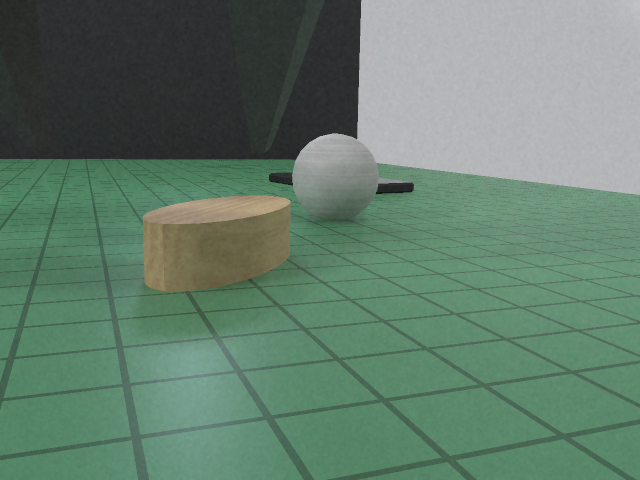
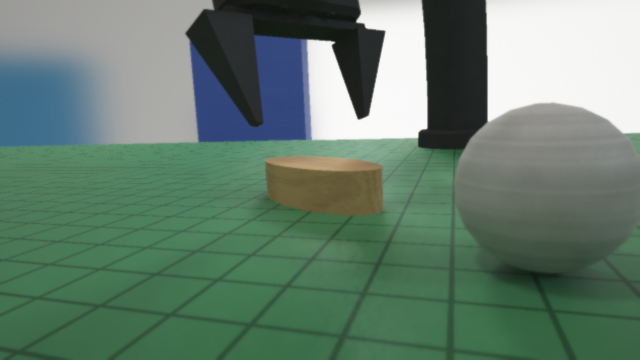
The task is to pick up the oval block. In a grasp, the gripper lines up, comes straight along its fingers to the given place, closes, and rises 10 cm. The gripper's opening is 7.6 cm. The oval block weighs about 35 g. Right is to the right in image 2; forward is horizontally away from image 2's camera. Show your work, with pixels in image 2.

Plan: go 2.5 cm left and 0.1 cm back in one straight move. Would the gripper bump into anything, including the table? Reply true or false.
Path of the gripper's tip: [315, 121] to [273, 123]
Height above the table: 4.1 cm to 4.1 cm
Nothing is in the way.
Answer: false
